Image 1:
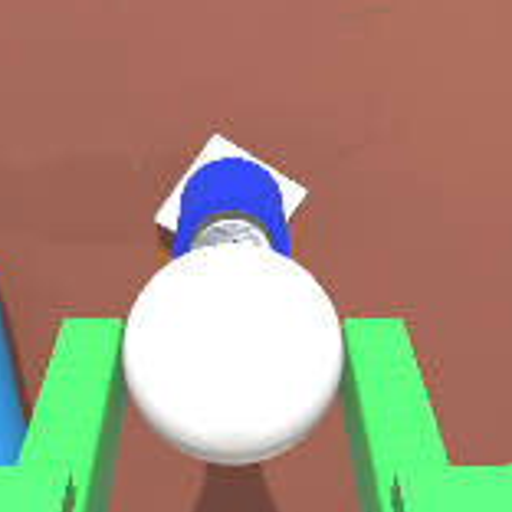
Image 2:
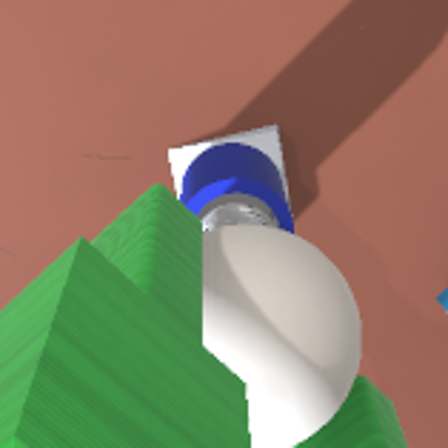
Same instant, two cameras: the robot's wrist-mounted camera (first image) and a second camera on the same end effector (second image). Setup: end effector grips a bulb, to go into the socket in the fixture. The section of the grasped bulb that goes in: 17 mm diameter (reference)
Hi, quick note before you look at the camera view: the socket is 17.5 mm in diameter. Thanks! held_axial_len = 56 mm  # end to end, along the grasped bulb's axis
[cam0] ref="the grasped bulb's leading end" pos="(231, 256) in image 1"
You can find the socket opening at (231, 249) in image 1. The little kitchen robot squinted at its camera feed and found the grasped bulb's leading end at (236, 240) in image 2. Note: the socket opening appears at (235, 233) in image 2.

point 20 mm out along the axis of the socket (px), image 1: (231, 294)
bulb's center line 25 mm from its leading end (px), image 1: (232, 315)
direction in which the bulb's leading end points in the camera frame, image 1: [-0.01, -0.47, 0.88]
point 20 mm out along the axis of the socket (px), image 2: (240, 278)
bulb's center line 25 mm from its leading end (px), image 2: (241, 299)
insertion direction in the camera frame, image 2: [0.00, -0.29, 0.96]
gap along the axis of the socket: 3.4 mm
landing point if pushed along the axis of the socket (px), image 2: (235, 233)
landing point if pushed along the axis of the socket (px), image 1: (231, 249)

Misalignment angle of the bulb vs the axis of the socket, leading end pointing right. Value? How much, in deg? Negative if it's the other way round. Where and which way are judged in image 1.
-0.2

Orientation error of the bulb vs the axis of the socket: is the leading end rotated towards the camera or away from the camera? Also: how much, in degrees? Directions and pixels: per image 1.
0.0 deg
